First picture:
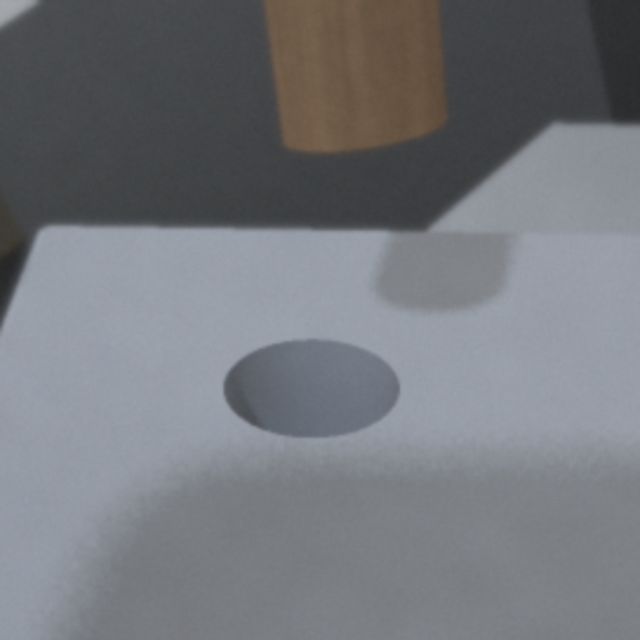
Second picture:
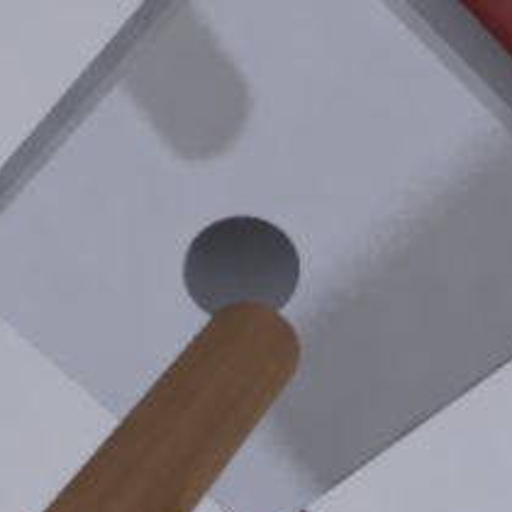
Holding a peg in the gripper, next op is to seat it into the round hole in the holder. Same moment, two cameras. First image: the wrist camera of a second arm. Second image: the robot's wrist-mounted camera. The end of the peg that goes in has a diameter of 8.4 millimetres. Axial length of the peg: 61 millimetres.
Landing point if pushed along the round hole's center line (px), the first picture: (354, 398)
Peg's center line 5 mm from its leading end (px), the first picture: (353, 24)
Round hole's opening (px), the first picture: (311, 386)
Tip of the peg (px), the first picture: (364, 129)
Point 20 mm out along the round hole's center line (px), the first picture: (315, 49)
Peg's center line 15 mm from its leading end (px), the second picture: (181, 435)
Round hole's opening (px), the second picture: (240, 271)
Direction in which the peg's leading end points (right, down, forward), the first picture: [0.15, 0.84, 0.53]
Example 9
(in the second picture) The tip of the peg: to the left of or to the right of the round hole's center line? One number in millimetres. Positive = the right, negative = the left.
2.5
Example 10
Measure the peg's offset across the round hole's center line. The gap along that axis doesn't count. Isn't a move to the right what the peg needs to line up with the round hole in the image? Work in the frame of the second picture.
No
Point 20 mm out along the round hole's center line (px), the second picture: (211, 379)
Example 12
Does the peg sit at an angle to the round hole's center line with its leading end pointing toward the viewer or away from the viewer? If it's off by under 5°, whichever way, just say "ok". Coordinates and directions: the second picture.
ok
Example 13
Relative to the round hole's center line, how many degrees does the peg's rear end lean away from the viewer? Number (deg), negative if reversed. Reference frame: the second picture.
1
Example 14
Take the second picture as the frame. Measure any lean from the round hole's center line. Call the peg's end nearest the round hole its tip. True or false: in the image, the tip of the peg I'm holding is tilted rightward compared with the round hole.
True
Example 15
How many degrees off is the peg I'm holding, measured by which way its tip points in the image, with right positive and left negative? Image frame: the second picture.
14°
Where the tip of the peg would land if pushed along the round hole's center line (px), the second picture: (271, 261)
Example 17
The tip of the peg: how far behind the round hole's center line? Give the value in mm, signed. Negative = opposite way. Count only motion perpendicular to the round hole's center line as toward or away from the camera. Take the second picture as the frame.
-1.5
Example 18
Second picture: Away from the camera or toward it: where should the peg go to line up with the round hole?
Away from it
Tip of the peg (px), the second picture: (250, 348)
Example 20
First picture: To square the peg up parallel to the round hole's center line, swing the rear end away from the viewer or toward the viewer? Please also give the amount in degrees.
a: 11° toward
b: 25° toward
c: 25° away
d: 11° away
a
